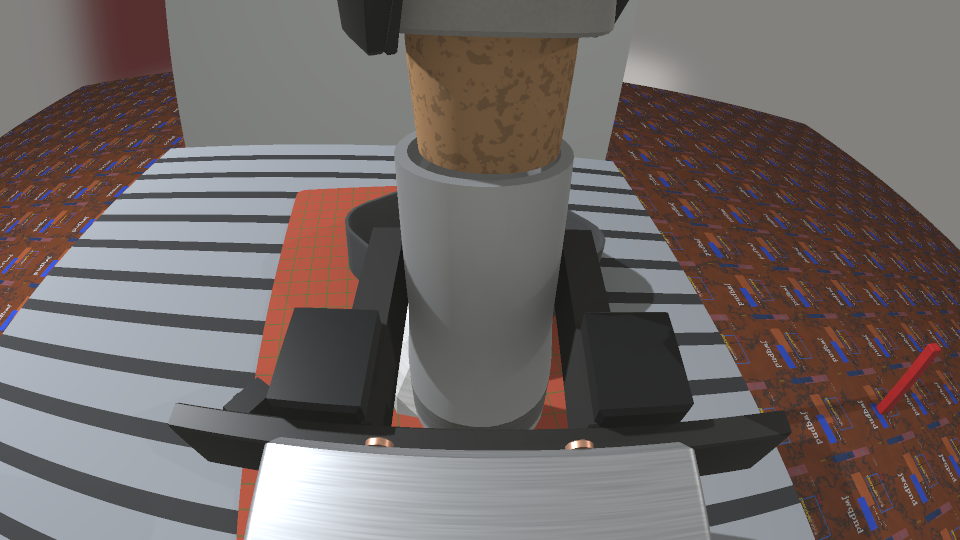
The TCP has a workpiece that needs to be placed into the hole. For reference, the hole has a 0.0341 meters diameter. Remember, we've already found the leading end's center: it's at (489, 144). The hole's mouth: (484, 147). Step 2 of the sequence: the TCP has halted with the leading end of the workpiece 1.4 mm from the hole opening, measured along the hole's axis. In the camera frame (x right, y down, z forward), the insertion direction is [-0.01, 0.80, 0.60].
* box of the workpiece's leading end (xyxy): [418, 122, 559, 174]
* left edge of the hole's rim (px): (407, 146)
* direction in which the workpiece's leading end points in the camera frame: [-0.01, 0.80, 0.60]
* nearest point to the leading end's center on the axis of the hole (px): (484, 141)
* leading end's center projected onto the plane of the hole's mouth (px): (488, 150)

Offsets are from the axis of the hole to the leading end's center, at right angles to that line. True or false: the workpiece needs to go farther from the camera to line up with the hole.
True

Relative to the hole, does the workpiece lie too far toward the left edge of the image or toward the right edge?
It lies too far toward the right edge.
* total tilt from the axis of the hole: 0°
